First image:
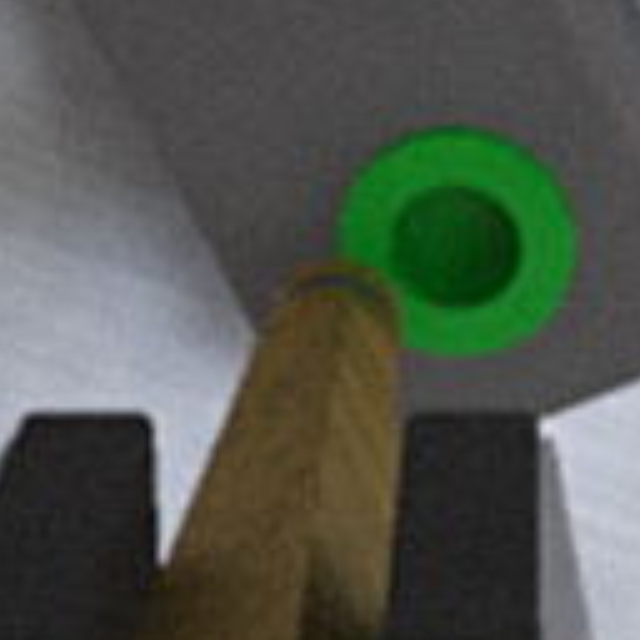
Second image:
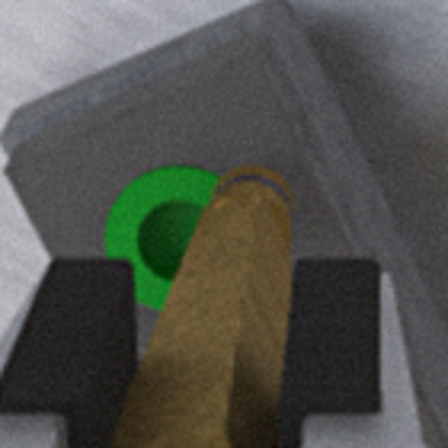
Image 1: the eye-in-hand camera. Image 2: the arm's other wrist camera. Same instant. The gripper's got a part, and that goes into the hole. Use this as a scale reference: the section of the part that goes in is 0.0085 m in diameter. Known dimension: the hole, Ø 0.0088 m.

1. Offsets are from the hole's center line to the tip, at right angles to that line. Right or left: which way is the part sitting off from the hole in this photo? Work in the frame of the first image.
left

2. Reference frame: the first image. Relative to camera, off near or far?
Far

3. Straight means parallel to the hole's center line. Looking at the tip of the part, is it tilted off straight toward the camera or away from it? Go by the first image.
Away

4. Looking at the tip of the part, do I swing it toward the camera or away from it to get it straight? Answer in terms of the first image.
Toward

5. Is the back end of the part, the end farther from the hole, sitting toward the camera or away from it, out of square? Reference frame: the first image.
Toward the camera

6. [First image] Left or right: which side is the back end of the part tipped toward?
Right
